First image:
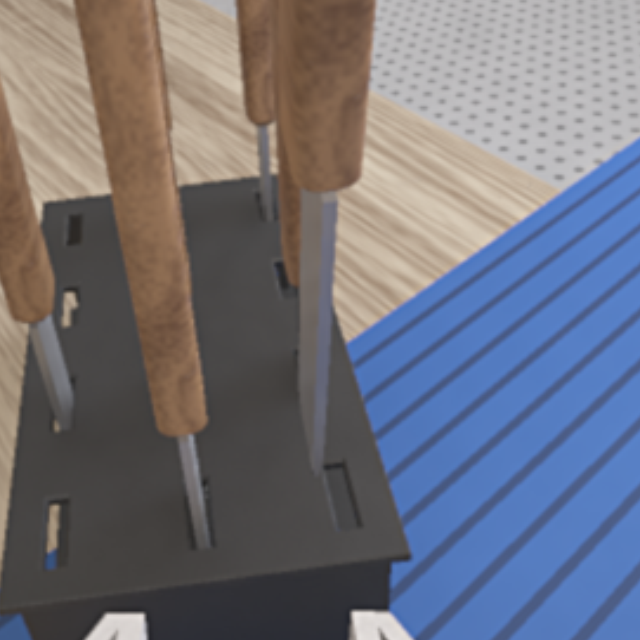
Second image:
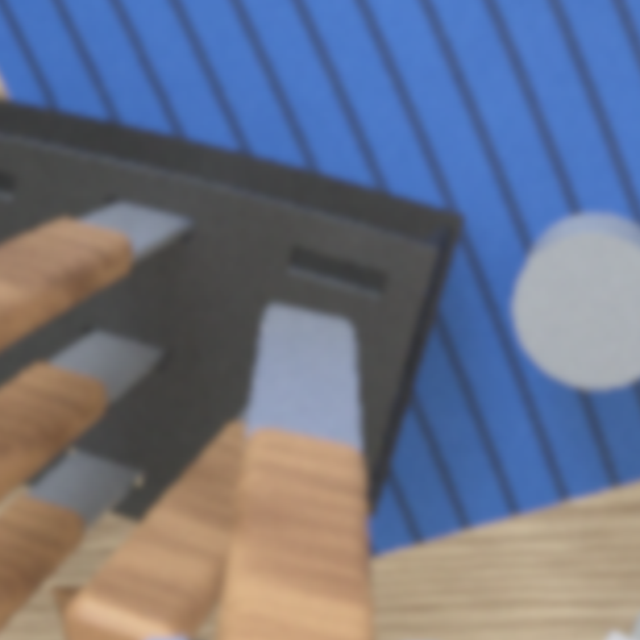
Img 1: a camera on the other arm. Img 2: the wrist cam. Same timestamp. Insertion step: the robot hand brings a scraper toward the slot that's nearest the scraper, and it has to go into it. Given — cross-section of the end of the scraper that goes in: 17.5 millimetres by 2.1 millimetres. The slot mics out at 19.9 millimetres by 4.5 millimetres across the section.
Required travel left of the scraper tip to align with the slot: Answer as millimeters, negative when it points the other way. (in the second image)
-2.4

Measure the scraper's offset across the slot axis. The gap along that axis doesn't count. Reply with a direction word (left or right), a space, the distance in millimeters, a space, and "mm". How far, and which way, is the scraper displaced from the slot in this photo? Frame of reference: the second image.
left 2.4 mm

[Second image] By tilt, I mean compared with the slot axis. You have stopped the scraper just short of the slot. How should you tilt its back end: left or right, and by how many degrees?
Left, 13°

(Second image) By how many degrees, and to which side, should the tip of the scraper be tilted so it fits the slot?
13° to the right

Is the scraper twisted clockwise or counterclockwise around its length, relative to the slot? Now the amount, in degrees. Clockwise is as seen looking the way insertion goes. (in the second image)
0 degrees

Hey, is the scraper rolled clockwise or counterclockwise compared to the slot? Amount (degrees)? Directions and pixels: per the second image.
0 degrees

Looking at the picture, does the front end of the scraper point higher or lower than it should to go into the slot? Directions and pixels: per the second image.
higher

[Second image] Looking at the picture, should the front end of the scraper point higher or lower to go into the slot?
lower

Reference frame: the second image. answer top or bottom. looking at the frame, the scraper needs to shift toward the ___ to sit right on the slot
top
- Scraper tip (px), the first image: (310, 443)
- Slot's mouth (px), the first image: (340, 492)
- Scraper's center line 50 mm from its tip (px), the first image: (315, 271)
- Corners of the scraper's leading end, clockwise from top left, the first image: (301, 413), (306, 413), (318, 475), (313, 476)
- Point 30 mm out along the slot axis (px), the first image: (340, 386)
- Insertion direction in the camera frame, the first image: [0.07, 0.71, 0.70]
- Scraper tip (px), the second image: (309, 314)
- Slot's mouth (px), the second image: (337, 272)
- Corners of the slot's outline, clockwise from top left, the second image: (295, 249), (385, 276), (379, 295), (290, 268)
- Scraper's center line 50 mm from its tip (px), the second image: (305, 404)
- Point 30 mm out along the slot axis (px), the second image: (301, 304)
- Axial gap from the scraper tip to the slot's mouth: 14.9 mm
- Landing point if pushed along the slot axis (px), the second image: (326, 297)
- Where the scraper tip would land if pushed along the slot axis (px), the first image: (311, 493)

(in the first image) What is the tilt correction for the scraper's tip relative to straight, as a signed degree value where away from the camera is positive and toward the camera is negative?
-13°

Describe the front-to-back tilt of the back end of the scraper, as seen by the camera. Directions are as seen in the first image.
Leaning toward the camera
